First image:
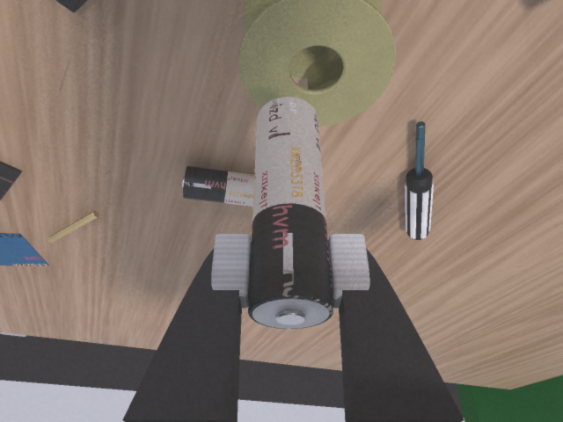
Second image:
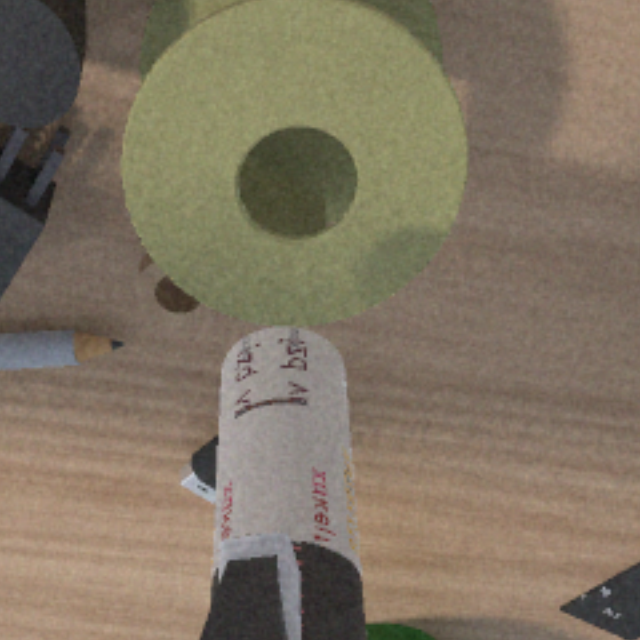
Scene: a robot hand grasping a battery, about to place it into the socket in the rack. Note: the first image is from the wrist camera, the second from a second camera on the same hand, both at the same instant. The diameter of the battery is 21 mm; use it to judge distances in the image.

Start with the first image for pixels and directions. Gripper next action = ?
Shift the battery 12 mm right and 6 mm to the far side. Then slide it straight in.
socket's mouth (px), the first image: (316, 71)
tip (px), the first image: (287, 120)
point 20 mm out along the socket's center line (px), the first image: (319, 103)
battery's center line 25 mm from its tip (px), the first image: (288, 175)
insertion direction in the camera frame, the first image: [0.00, -0.81, 0.59]
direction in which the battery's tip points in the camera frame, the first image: [0.00, -0.81, 0.59]
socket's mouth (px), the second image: (298, 188)
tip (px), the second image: (283, 374)
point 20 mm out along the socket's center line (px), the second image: (301, 254)
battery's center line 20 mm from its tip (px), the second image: (284, 462)
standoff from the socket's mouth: 35 mm
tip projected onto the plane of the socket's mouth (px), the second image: (281, 251)
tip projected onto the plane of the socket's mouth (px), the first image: (286, 59)
